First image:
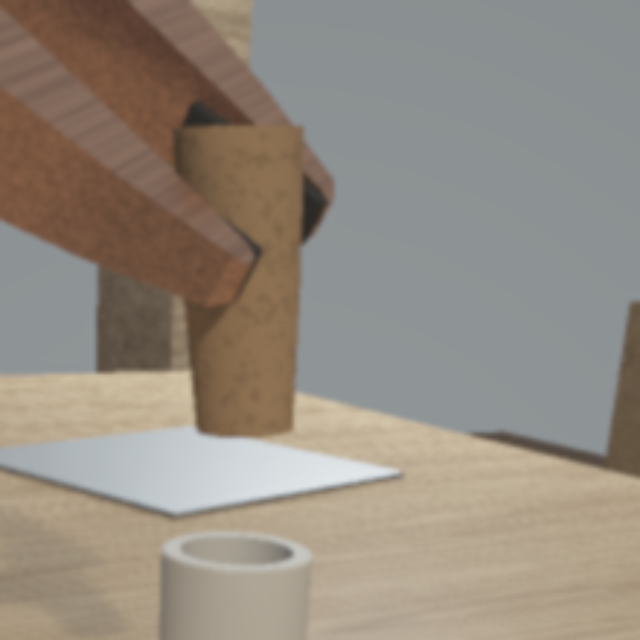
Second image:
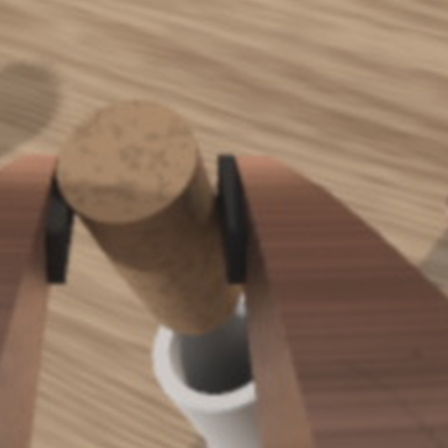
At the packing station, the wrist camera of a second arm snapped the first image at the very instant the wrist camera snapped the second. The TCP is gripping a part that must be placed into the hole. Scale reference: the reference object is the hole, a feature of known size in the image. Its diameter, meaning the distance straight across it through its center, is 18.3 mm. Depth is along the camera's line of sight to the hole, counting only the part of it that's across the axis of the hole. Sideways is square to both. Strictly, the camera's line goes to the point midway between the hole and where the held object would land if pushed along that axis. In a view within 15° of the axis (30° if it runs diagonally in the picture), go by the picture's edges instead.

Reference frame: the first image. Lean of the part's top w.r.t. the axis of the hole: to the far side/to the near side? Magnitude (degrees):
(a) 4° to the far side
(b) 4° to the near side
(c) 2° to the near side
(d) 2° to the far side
c

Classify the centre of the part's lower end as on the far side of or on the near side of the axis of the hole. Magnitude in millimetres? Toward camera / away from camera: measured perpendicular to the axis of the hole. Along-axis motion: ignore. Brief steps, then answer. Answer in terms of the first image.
The first image: tip at (244, 428), hole at (236, 550)
The second image: tip at (195, 291), hole at (220, 346)
Let g be the gap along the axis, d the offset away from the first image's camera, and s the offset to the right in the first image
s ≈ 0.3 mm
In the first image it looks 18.4 mm out along the axis: 0.97 g + 0.25 d = 18.4
In the second image it looks 1.3 mm across the axis (right is positive): -1.0 d + 0.02 s = 1.3
Solving: g = 19.3 mm, d = -1.3 mm
Final answer: 1.3 mm to the near side

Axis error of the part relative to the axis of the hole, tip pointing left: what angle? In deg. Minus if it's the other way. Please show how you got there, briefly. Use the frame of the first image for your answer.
Tip at (244, 428)
30 mm back along its center line: (239, 217)
If it were straight, that would be at (255, 217)
The difference has a component of 15.4 px left
At about 6.96 px/mm, that's 15.4 / 6.96 = 2.2 mm
Its top leans asin(2.2 / 30) = 4° that way, so its tip points right
Final answer: -4

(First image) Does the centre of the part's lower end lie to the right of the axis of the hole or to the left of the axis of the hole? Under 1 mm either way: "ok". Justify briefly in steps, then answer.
Tip at (244, 428), hole at (236, 550)
Gap along the axis ≈ 19.3 mm
Pushed straight in, it lands at (238, 552)
Its miss has a component of 1.6 px right
Scale that way ≈ 6.28 px/mm
Offset = 1.6 / 6.28 = 0.3 mm
Final answer: ok
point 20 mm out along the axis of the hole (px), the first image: (243, 422)
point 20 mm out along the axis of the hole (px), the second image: (187, 295)
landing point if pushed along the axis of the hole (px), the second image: (226, 341)
